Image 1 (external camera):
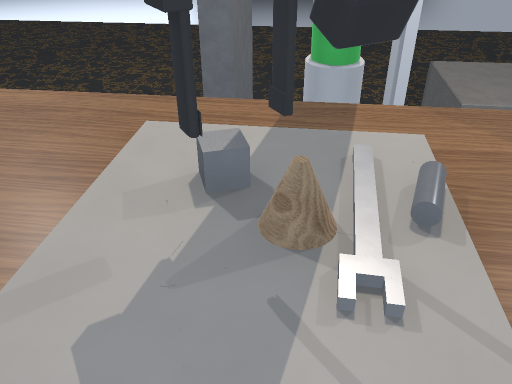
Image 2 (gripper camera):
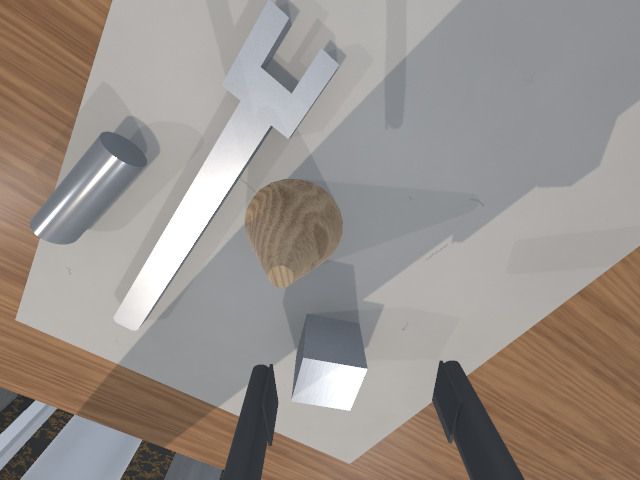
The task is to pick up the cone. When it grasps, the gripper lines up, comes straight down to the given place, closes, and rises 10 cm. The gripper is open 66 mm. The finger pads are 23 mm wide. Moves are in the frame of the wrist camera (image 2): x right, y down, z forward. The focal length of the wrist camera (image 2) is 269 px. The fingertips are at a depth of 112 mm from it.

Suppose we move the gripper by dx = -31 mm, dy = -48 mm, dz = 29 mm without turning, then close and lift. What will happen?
It's held firmly, and lifts cleanly.

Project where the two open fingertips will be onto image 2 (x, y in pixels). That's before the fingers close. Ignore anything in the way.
(225, 263) and (351, 259)

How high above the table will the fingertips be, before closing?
35 mm

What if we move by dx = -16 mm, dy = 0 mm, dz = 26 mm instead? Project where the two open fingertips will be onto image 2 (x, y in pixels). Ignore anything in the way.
(254, 356) and (382, 353)

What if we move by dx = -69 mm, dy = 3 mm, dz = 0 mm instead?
(110, 391) and (267, 388)

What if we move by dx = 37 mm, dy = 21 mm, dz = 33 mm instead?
(353, 390) and (477, 387)

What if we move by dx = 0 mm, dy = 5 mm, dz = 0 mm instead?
(275, 394) and (435, 391)

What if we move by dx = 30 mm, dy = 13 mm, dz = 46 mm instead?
(338, 363) and (452, 361)

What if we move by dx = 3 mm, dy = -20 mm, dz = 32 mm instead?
(292, 315) and (416, 312)

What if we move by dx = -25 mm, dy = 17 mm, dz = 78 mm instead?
(258, 349) and (352, 346)

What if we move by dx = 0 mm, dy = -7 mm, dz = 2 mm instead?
(276, 364) and (433, 361)
